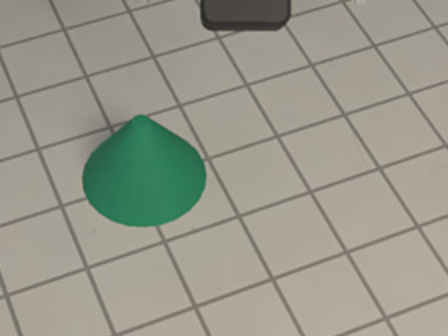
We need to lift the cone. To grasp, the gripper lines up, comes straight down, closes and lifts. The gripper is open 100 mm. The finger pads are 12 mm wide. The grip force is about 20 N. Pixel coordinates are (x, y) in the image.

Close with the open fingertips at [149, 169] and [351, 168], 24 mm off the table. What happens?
A finger hits the cone on the way in.
